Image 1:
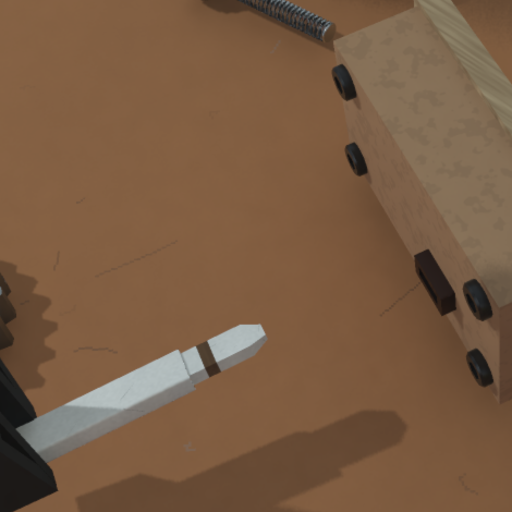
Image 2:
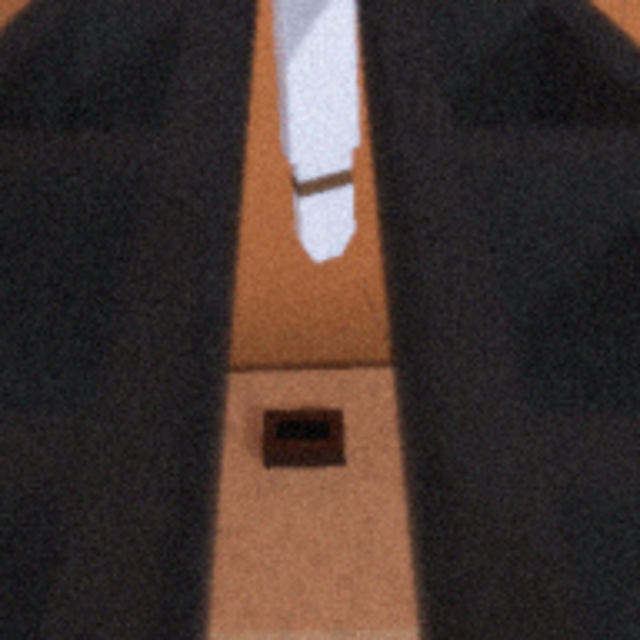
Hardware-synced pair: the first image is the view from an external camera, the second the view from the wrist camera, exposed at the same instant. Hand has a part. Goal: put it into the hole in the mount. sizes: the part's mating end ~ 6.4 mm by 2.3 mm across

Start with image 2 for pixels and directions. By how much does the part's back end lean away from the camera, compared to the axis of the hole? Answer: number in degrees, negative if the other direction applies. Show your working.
If it were straight, the part would be seen about 48° from end-on
It's seen about 51° from end-on
Its back end leans 51 - 48 = 3° away from the camera, so its tip points toward the camera
Final answer: 3
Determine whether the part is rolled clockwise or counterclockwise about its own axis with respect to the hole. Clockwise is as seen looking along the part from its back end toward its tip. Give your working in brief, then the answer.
Across its tip, its midline runs from [313, 259] to [338, 252]
Matched to the hole, that would run from [312, 256] to [339, 255]
So it's rolled about 21° counterclockwise
Final answer: counterclockwise
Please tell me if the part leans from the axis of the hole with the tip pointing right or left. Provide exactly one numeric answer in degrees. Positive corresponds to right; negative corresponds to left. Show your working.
Tip at [326, 255]
30 mm back along its center line: [314, 24]
If it were straight, that would be at [314, 31]
The difference has a component of 0.8 px right
At about 9.33 px/mm, that's 0.8 / 9.33 = 0.1 mm
Its back end leans asin(0.1 / 30) = 0° that way
Final answer: 0
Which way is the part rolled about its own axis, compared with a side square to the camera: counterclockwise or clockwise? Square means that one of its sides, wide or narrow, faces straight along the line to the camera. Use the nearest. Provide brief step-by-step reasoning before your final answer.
Across its tip, its midline runs from [313, 259] to [338, 252]
Square to the camera, that would run from [312, 256] to [339, 255]
So it's rolled about 21° counterclockwise
Final answer: counterclockwise
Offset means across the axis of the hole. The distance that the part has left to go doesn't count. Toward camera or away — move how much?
2.2 mm away from the camera.
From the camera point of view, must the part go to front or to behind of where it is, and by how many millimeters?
To behind, 2.2 mm
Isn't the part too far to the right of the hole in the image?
Yes
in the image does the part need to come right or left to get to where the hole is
left
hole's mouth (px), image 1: [428, 285]
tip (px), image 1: [264, 331]
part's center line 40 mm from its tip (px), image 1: [50, 436]
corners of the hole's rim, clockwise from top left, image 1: [418, 266], [436, 296], [437, 305], [419, 274]
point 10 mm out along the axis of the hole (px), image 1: [377, 309]
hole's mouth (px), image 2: [303, 429]
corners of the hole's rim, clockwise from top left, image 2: [276, 420], [330, 419], [331, 439], [275, 440]
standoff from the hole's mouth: 29.7 mm
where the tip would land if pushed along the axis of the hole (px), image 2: [336, 443]
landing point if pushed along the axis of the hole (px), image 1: [416, 261]
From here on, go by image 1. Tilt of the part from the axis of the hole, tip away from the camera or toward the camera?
toward
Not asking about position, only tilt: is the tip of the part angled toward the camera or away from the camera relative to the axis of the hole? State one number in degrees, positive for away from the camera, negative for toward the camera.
-3
